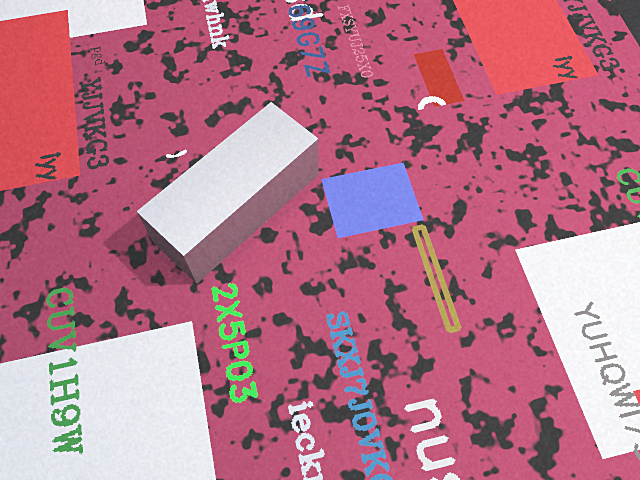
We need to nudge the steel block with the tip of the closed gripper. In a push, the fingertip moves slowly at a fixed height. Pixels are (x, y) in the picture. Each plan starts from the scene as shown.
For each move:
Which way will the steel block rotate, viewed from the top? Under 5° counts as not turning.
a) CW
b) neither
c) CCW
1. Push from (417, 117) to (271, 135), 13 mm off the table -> c
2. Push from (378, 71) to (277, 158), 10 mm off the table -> b
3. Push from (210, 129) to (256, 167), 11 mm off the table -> a
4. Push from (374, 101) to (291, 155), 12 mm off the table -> b
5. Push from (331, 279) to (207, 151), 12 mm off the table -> c
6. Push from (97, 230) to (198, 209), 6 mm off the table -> c
